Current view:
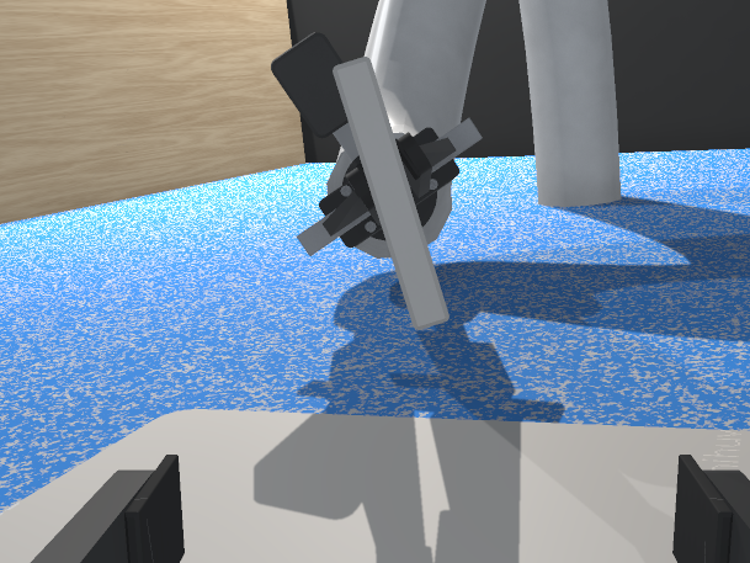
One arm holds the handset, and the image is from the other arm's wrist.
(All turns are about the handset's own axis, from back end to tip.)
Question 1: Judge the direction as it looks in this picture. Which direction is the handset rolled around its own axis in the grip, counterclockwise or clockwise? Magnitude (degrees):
Clockwise, 17 degrees
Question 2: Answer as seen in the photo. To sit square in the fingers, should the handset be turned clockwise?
No
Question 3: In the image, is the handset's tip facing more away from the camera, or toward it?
Toward
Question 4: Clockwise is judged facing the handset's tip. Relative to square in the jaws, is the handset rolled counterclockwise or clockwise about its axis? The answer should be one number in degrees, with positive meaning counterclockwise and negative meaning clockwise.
-17
